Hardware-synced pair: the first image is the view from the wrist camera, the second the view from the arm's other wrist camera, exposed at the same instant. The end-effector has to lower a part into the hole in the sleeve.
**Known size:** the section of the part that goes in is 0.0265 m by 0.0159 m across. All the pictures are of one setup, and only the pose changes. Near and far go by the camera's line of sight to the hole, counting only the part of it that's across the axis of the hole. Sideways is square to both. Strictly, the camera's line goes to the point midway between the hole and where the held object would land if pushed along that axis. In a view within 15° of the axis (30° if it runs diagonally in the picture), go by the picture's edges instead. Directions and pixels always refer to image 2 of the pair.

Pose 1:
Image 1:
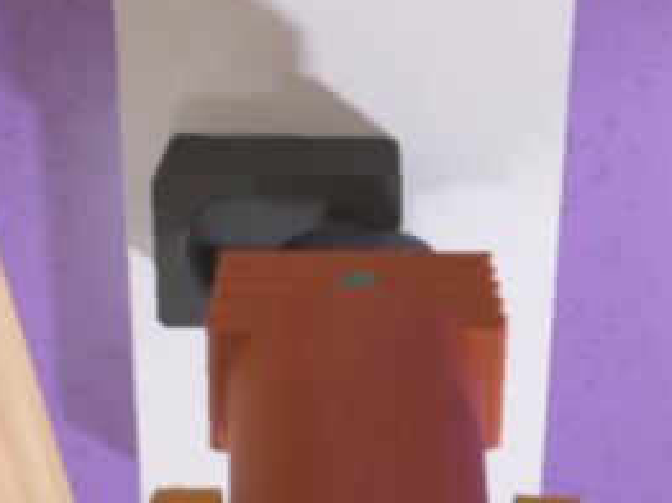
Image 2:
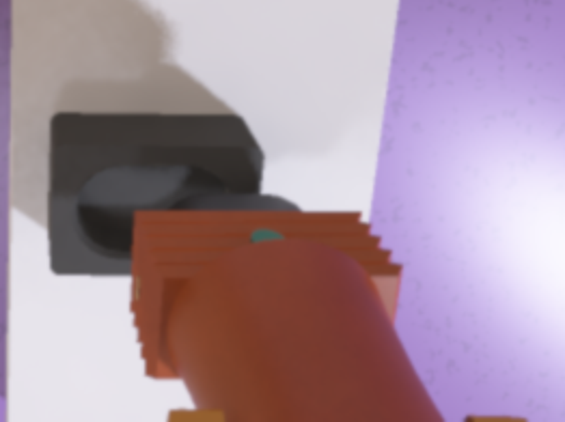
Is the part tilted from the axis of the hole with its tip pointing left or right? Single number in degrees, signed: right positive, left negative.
-1

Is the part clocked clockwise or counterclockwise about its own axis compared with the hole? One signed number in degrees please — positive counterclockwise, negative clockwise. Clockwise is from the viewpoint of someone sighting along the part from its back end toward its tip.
0

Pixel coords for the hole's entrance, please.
[155, 212]

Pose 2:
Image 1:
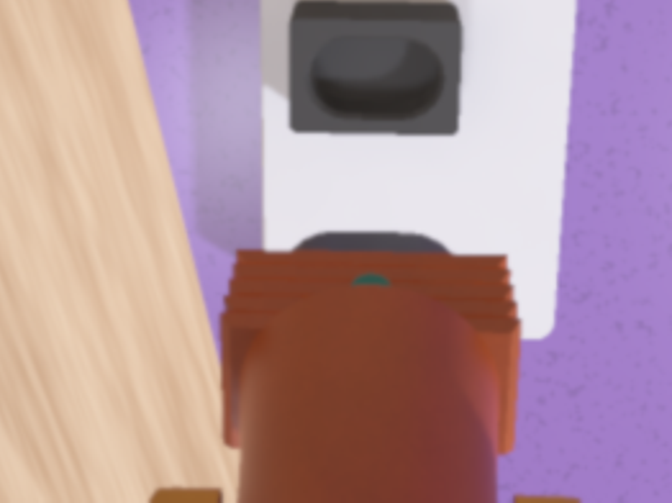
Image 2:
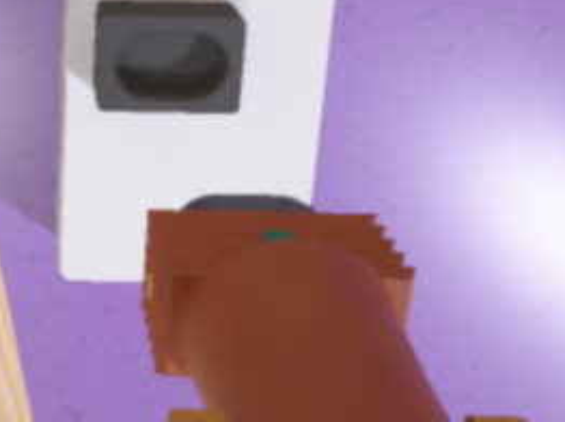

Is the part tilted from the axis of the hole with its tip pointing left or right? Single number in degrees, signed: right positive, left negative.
0

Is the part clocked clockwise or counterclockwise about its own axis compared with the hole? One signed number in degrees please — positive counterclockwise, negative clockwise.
0

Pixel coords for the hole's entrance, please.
[170, 65]

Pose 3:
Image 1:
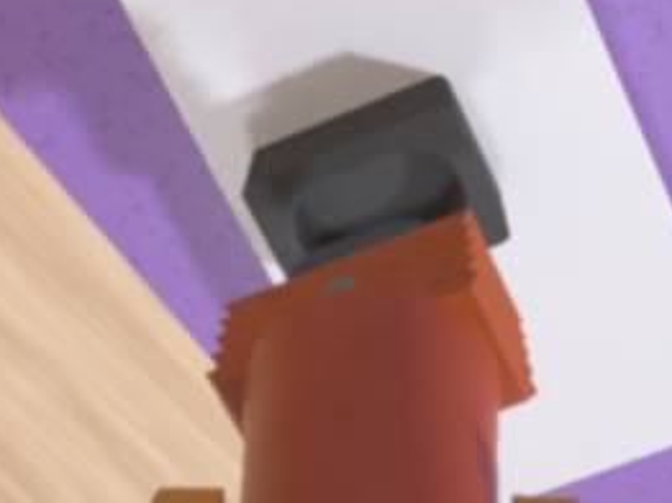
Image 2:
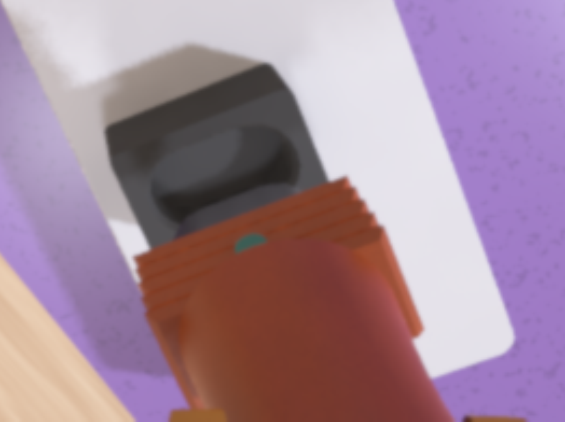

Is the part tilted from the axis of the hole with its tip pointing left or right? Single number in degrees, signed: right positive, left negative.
0

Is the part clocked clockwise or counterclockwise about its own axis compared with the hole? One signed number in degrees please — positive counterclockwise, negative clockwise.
0

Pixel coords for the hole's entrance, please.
[222, 179]

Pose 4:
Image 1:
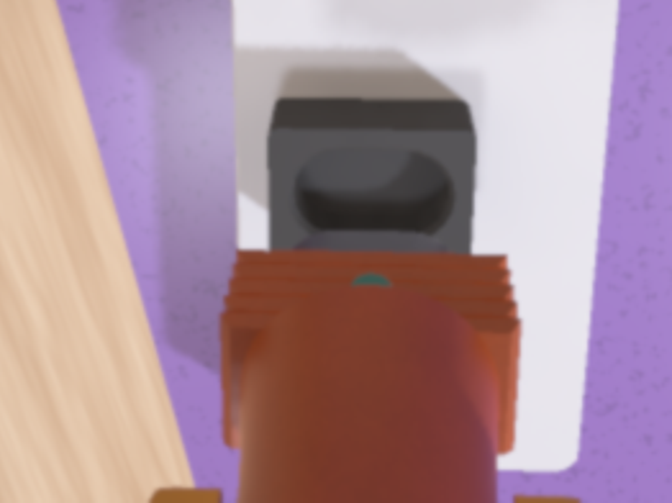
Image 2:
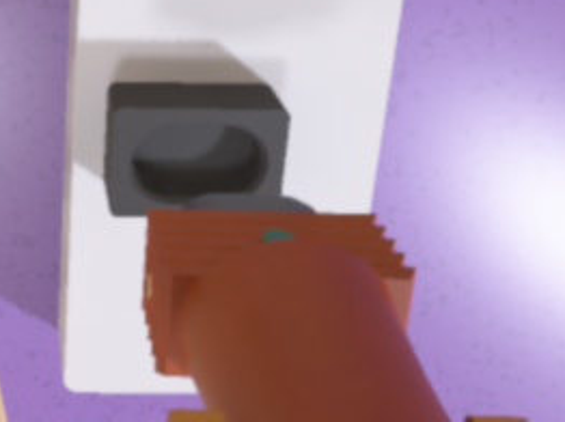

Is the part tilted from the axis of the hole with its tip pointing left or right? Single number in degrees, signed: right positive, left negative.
0

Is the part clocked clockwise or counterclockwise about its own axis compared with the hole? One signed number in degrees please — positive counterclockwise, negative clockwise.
0

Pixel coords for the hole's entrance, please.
[198, 164]
